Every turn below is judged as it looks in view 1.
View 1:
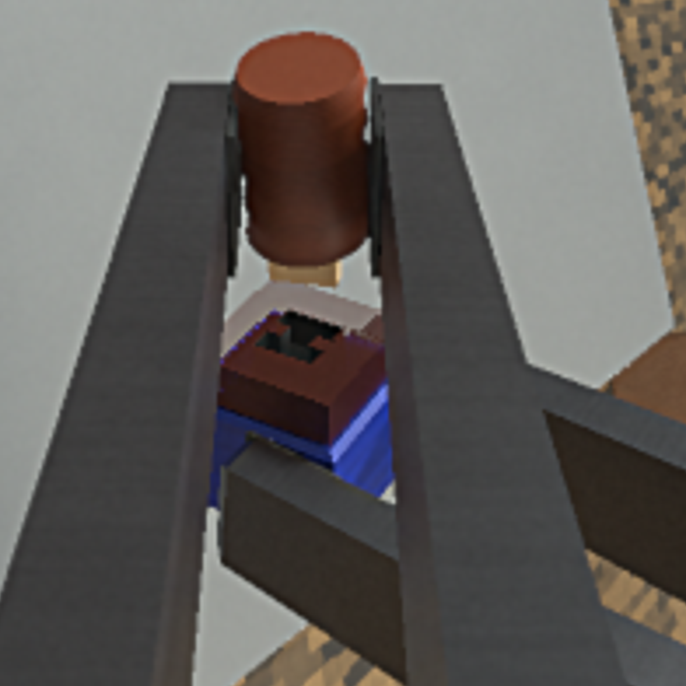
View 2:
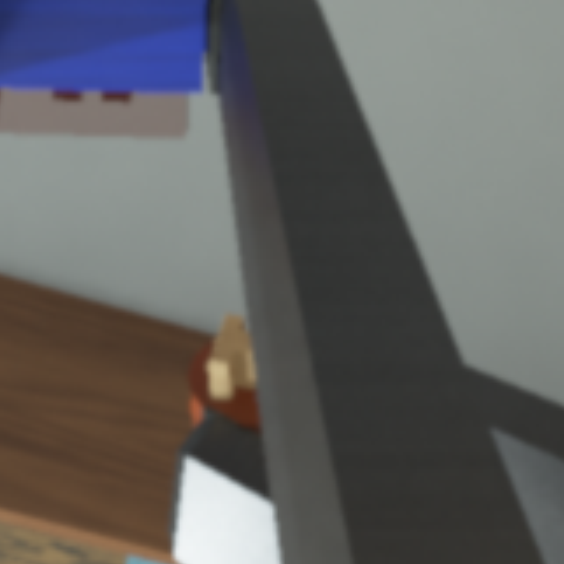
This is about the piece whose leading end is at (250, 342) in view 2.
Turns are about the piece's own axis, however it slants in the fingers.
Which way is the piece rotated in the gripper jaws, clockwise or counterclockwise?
Clockwise
